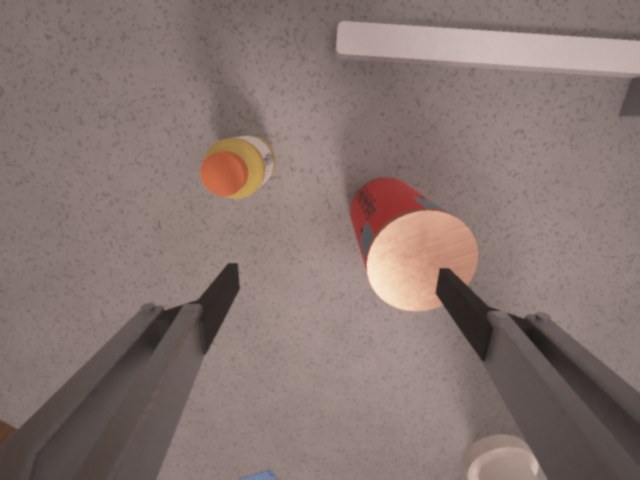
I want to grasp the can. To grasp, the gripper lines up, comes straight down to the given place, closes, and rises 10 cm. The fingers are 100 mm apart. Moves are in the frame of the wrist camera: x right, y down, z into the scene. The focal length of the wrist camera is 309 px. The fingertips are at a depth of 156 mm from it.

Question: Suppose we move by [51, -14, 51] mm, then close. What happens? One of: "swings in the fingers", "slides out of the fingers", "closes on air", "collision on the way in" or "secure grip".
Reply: secure grip
